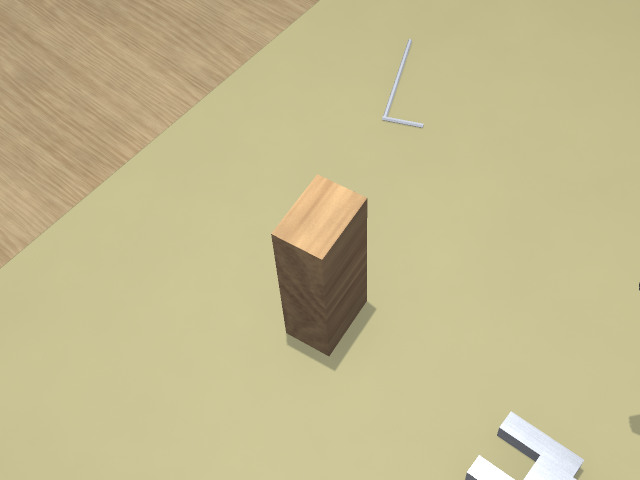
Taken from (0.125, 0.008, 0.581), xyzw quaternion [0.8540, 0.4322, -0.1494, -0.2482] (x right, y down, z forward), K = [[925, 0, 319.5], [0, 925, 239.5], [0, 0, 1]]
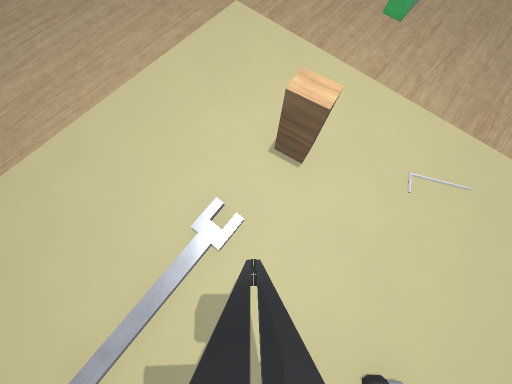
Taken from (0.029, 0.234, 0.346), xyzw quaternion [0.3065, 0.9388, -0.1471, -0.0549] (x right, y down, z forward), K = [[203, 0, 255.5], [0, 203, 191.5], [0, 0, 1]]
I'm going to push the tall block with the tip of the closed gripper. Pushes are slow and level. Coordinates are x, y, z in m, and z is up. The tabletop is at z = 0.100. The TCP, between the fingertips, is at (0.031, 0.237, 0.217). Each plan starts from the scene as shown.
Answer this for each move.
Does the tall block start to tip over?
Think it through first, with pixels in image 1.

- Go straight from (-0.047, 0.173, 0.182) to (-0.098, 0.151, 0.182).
Center of mass: (323, 270)
Path: (420, 288) to (325, 241)
The push is 0.082 m up, and the edge of the base is 0.015 m past the center of mass.
Tipping takes table friction over about 0.2, and most tables have more.
Answer: Yes

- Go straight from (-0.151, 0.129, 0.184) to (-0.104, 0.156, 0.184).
Center of mass: (323, 270)
Path: (233, 195) to (326, 226)
The push is 0.084 m up, and the edge of the base is 0.015 m past the center of mass.
Tipping takes table friction over about 0.2, and most tables have more.
Answer: Yes

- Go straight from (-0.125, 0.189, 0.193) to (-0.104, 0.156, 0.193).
Center of mass: (323, 270)
Path: (351, 161) to (325, 218)
The push is 0.093 m up, and the edge of the base is 0.022 m past the center of mass.
Tipping takes table friction over about 0.2, and most tables have more.
Answer: Yes
